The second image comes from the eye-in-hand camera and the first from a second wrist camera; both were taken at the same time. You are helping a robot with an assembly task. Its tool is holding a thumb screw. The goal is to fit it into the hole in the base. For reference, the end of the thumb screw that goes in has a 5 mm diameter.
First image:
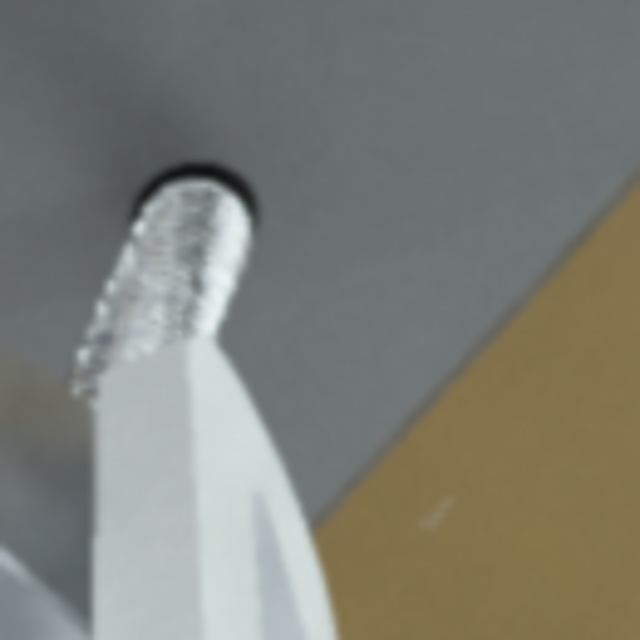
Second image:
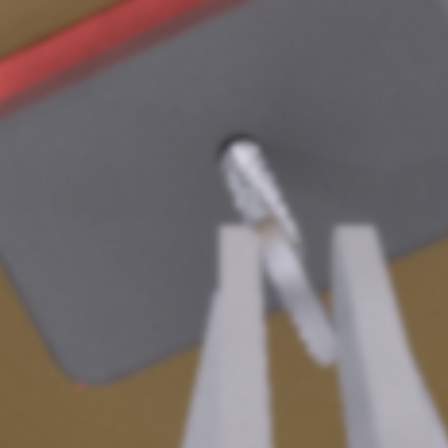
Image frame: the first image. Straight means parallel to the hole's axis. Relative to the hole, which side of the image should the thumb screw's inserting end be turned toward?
Left
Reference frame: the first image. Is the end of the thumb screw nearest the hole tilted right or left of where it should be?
right
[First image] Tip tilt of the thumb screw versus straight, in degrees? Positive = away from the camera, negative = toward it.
+8°
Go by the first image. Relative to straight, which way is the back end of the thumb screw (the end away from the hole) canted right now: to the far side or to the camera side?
Camera side
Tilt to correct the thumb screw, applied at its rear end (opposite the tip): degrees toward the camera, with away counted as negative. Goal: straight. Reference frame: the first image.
-8°
